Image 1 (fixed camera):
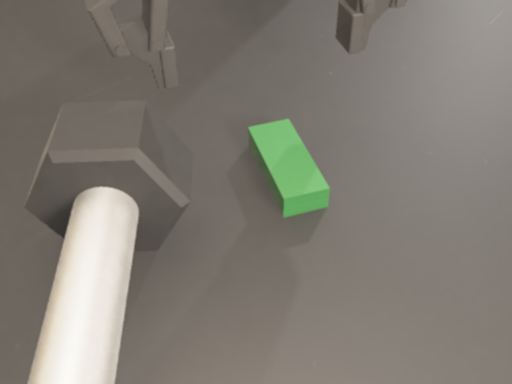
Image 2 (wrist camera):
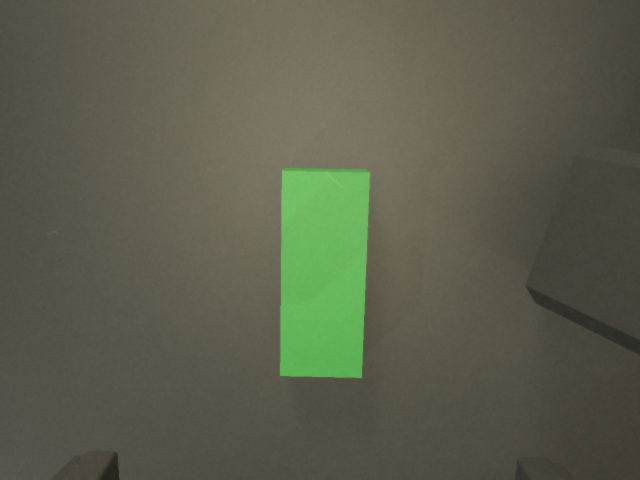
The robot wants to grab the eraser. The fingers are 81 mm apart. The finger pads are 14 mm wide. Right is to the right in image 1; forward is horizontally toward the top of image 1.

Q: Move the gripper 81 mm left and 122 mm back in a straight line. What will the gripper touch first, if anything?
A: The dumbbell
